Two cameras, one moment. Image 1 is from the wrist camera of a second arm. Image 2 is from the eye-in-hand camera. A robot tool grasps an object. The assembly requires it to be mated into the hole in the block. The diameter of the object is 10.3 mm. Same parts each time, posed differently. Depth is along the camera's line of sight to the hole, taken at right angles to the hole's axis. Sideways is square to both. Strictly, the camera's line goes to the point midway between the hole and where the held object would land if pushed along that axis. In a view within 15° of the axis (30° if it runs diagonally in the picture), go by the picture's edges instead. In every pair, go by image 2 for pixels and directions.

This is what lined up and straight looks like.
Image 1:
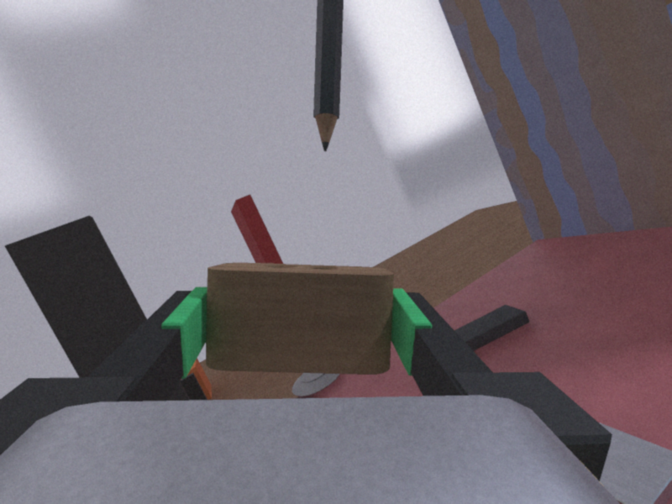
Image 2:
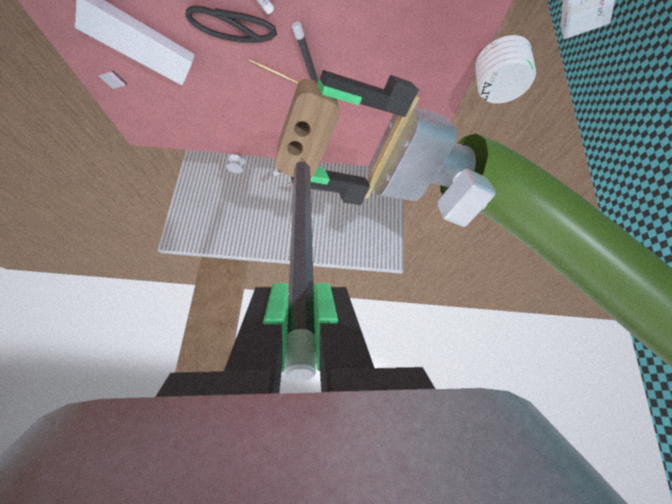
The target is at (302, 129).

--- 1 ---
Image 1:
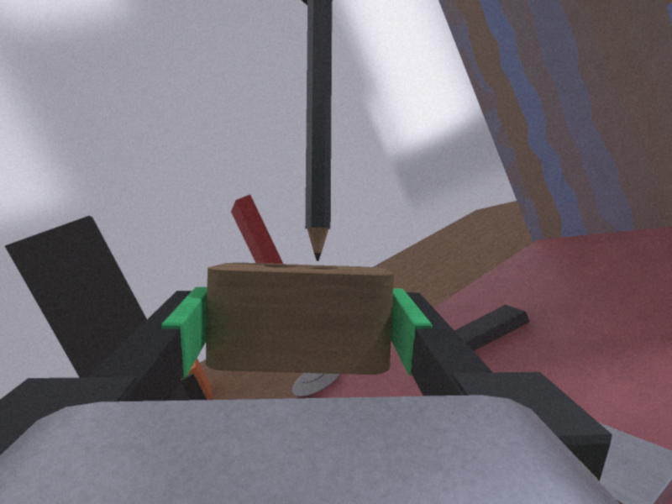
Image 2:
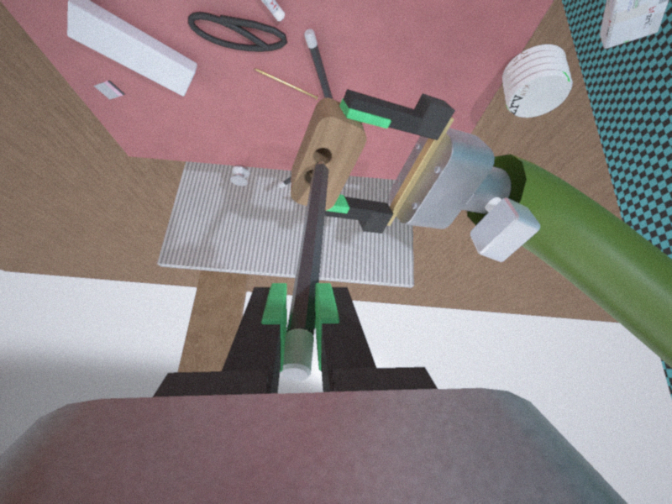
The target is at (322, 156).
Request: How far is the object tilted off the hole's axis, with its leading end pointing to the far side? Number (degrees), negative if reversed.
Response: 1
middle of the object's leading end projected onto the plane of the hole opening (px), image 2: (321, 158)

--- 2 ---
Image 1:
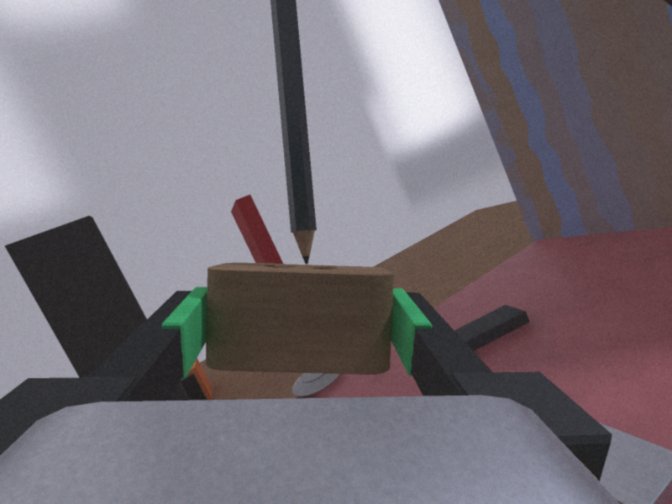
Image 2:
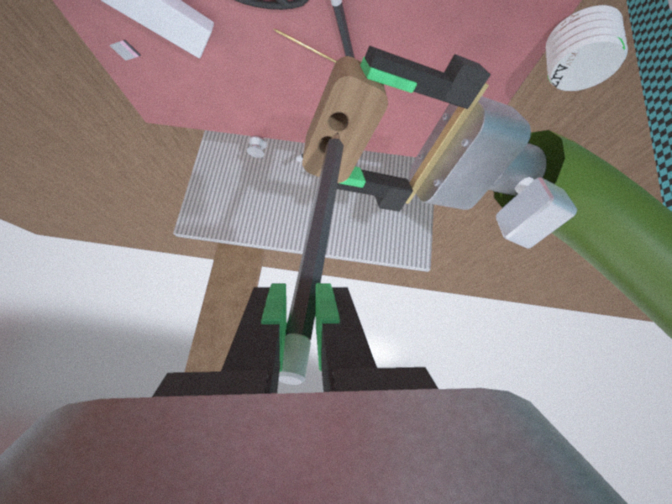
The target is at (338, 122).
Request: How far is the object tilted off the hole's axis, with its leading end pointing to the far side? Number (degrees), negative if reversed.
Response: -5
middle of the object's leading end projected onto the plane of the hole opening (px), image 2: (337, 132)

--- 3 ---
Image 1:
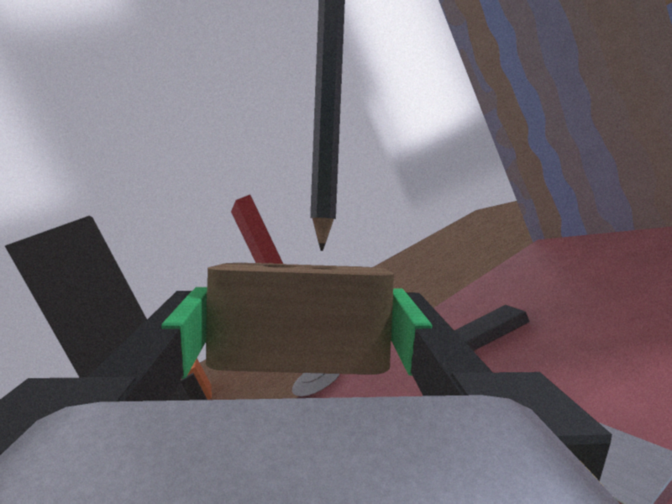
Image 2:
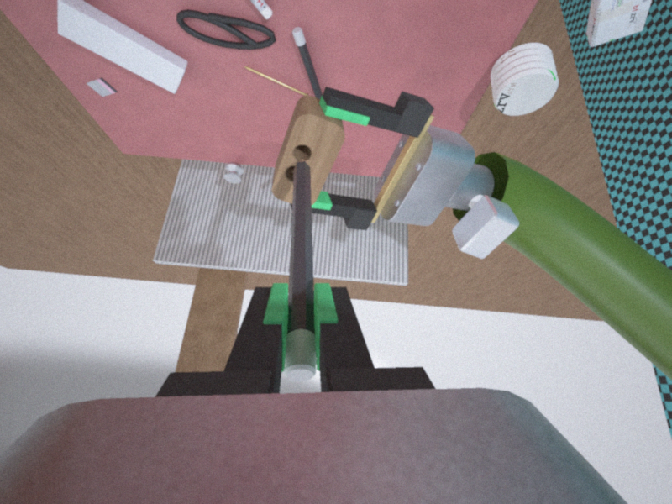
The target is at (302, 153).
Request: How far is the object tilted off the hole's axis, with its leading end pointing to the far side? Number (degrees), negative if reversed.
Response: 0
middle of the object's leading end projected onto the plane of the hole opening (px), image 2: (302, 153)

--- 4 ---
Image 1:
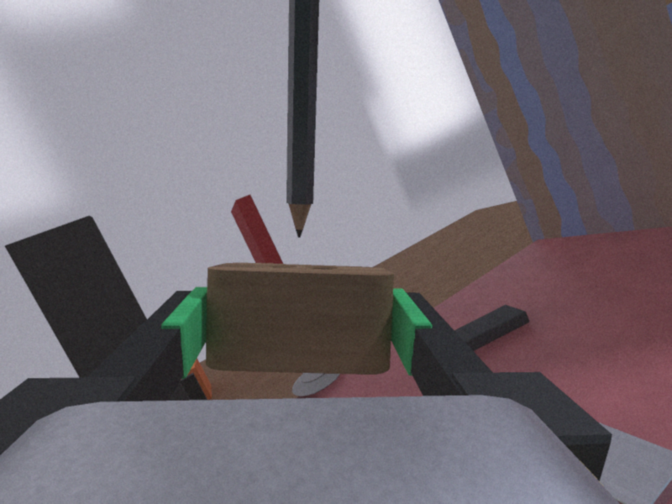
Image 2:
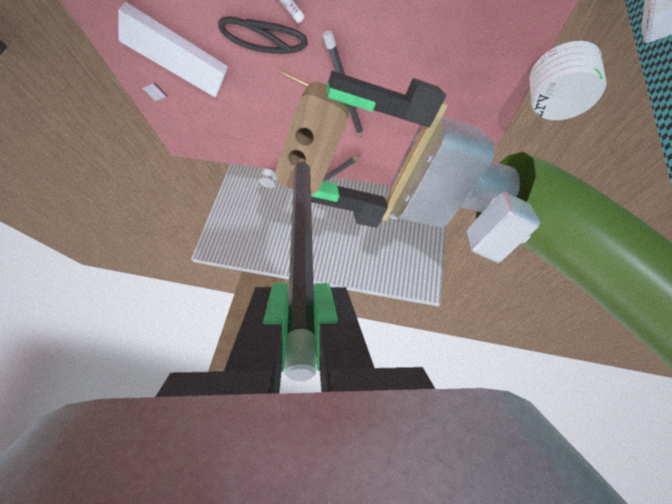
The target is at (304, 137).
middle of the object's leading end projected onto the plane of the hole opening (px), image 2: (305, 151)

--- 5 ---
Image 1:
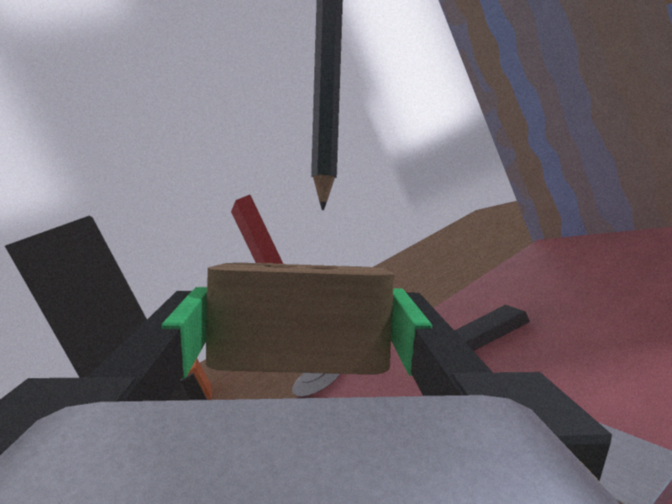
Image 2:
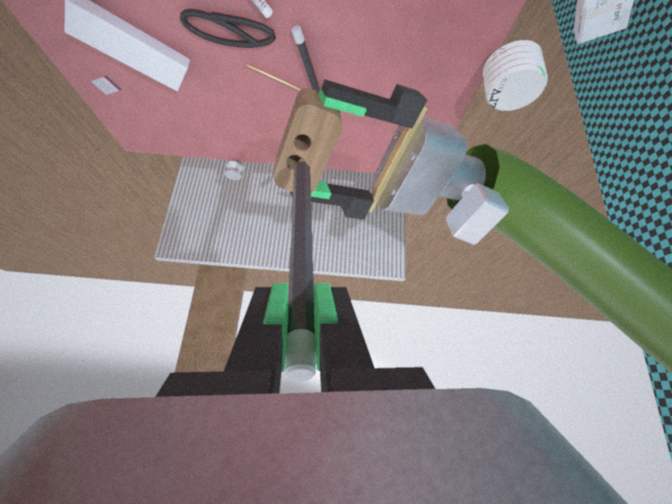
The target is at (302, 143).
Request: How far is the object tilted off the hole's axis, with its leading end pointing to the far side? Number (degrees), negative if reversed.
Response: 0
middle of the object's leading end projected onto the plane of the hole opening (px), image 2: (302, 143)
